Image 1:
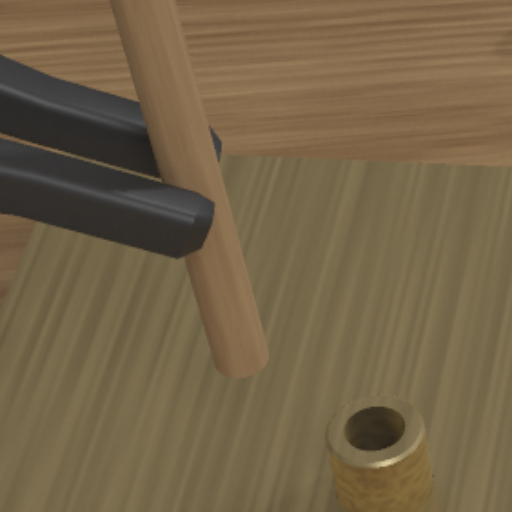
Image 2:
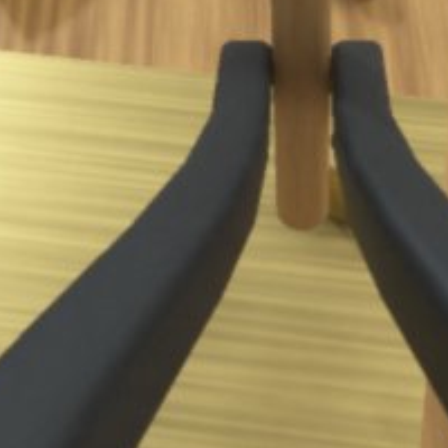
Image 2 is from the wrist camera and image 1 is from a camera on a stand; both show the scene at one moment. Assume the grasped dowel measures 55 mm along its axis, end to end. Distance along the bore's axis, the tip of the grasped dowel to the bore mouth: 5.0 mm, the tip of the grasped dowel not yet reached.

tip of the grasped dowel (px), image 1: (242, 361)
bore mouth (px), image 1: (374, 428)
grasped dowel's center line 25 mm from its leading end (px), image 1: (196, 194)
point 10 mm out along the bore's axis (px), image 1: (364, 366)
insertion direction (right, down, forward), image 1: [-0.03, 0.71, 0.70]
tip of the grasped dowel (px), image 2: (302, 210)
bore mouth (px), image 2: (357, 140)
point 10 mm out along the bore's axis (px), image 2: (359, 87)
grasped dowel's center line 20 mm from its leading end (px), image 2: (301, 102)
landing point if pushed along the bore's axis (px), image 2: (302, 235)
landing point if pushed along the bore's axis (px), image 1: (249, 391)
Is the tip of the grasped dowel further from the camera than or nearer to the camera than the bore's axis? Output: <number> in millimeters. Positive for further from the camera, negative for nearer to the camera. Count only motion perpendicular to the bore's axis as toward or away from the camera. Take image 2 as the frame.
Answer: -14
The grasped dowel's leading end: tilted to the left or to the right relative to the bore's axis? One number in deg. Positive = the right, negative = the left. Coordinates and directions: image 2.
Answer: 0
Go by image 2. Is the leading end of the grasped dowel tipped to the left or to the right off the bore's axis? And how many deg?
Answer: 0°
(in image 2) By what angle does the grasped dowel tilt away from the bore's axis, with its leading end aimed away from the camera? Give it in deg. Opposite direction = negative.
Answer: 2
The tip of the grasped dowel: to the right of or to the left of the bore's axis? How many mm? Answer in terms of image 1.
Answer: 13 mm left
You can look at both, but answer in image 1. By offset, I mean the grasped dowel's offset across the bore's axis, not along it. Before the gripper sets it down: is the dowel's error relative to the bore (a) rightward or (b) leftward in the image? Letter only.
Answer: b
